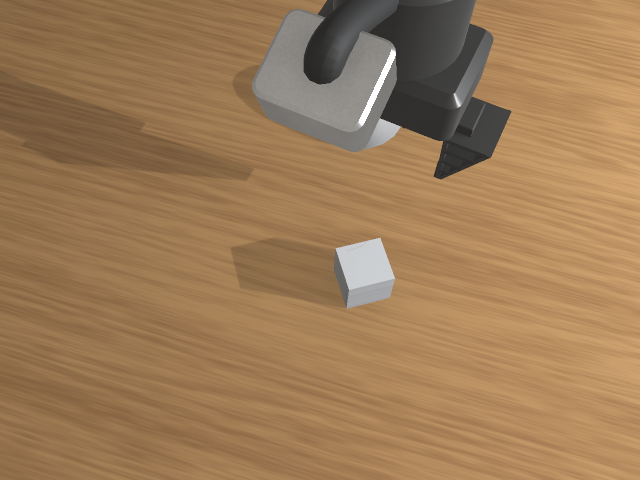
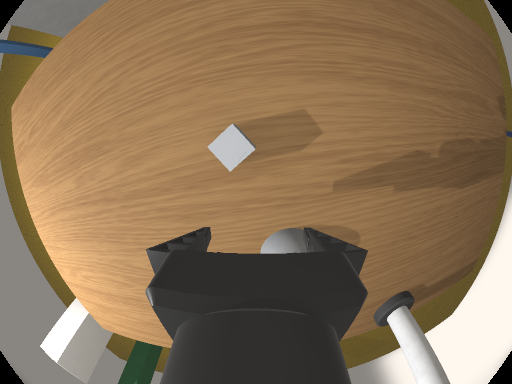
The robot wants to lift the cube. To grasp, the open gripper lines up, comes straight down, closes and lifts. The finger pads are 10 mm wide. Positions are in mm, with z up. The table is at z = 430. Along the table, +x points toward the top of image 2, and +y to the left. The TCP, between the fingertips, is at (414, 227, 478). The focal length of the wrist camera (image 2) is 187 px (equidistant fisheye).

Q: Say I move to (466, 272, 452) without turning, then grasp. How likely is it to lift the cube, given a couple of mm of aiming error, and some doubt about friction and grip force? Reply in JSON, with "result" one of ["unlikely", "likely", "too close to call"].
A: {"result": "unlikely"}
